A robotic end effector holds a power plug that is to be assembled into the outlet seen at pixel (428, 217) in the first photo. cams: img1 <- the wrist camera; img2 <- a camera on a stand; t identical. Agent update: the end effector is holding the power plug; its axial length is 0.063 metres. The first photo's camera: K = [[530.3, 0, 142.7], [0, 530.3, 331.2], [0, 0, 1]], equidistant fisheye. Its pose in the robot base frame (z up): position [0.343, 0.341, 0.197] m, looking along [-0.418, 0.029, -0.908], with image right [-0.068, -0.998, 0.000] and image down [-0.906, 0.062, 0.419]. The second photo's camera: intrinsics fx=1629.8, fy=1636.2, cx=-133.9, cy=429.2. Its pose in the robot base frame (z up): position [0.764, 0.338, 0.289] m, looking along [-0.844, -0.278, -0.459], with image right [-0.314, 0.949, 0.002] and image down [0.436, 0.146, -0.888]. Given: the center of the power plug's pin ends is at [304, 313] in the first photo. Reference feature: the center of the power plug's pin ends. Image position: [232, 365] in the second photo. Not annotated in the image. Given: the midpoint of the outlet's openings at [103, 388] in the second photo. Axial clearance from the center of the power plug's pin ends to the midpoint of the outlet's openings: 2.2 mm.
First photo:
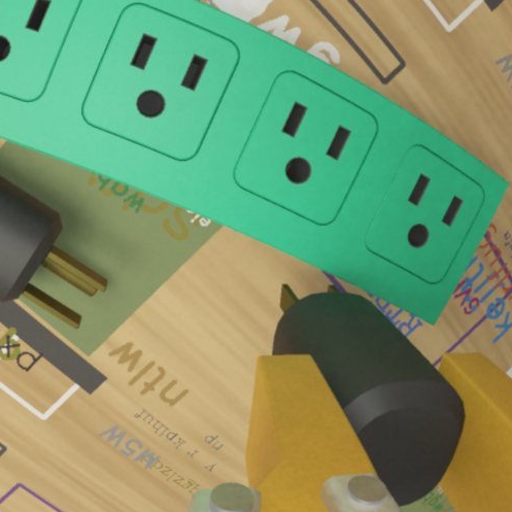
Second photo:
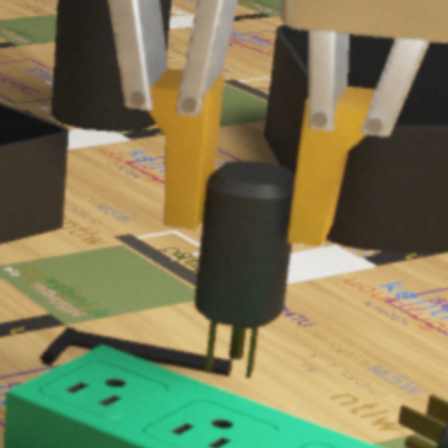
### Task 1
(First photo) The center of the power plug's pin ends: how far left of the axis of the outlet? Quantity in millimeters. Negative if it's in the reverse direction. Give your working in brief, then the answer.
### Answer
Tip at [304, 313], outlet at [428, 217]
Gap along the axis ≈ 2.2 mm
Pushed straight in, it lands at [301, 310]
Its miss has a component of 113.2 px left
Scale that way ≈ 3.33 px/mm
Offset = 113.2 / 3.33 = 34.0 mm
Answer: 34.0
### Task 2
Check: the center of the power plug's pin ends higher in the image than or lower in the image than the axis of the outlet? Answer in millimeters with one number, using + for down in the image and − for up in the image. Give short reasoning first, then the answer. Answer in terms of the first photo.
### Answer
Tip at [304, 313], outlet at [428, 217]
Gap along the axis ≈ 2.2 mm
Pushed straight in, it lands at [301, 310]
Its miss has a component of 99.1 px down in the image
Scale that way ≈ 3.6 px/mm
Offset = 99.1 / 3.6 = 27.5 mm
Answer: 27.5
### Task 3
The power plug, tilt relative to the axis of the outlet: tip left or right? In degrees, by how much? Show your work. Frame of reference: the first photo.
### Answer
Tip at [304, 313]
50 mm back along its center line: [374, 419]
If it were straight, that would be at [374, 419]
The difference has a component of 0.0 px right
At about 4.79 px/mm, that's 0.0 / 4.79 = 0.0 mm
Its rear end leans asin(0.0 / 50) = 0° that way
Answer: 0°
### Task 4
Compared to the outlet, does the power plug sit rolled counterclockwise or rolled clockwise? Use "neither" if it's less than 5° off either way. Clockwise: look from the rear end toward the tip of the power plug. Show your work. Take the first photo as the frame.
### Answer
Across its tip, its midline runs from [278, 313] to [328, 313]
Matched to the outlet, that would run from [281, 303] to [325, 322]
So it's rolled about 22° counterclockwise
Answer: counterclockwise
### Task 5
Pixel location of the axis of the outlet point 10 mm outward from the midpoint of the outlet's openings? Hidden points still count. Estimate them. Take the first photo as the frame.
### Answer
[446, 226]
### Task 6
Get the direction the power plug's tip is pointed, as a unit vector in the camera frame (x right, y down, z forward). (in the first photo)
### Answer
[0.00, -0.42, 0.91]
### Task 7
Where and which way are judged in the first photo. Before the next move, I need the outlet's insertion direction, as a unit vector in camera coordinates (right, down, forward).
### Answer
[0.00, -0.42, 0.91]
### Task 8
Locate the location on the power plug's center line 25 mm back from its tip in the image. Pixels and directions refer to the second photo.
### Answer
[240, 291]
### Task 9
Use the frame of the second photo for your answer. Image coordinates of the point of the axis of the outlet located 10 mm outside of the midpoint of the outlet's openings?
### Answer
[106, 359]
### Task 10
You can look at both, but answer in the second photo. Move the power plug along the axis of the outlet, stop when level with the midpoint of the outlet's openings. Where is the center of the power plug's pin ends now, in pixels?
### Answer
[231, 371]
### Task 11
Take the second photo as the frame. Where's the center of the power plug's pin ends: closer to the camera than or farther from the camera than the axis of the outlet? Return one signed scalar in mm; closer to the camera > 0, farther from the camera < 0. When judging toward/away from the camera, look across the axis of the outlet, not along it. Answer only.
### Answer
-20.8
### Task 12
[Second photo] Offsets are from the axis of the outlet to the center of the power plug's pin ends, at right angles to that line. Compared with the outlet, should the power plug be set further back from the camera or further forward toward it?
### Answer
Further forward
